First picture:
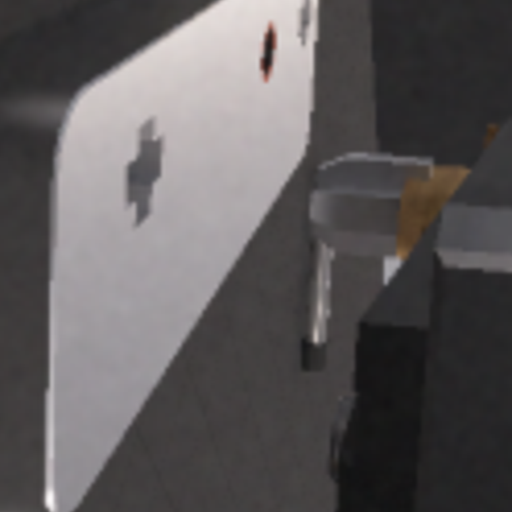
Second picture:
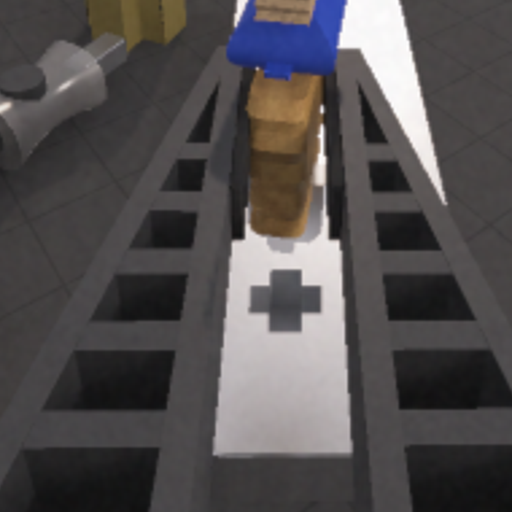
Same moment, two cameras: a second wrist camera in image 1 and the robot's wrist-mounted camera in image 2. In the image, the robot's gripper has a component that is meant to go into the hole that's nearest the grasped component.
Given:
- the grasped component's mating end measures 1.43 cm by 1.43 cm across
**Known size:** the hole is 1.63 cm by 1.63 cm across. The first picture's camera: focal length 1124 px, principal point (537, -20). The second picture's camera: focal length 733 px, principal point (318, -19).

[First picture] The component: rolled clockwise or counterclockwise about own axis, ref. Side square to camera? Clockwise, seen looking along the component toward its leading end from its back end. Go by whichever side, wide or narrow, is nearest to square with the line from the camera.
Counterclockwise
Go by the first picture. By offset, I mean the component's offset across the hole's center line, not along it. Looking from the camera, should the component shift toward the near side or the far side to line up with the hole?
Far side
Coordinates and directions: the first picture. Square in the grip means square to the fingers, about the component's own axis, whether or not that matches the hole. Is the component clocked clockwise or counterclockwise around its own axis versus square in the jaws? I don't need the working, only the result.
Clockwise
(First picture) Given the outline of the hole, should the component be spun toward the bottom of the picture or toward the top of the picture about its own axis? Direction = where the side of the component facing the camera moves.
Down
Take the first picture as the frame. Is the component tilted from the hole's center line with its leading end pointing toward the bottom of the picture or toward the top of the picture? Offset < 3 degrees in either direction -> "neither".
neither
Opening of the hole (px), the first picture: (144, 171)
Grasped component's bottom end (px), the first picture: (316, 199)
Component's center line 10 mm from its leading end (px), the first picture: (382, 205)
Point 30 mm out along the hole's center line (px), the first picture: (337, 187)
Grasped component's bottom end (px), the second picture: (286, 232)
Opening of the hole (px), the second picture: (285, 299)
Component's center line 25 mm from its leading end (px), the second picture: (288, 136)
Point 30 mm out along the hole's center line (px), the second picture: (287, 202)
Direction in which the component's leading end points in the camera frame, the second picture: [-0.03, 0.87, 0.50]
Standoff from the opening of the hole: 0.0278 m
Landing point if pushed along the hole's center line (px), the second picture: (285, 322)
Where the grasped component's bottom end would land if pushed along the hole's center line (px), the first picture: (131, 184)
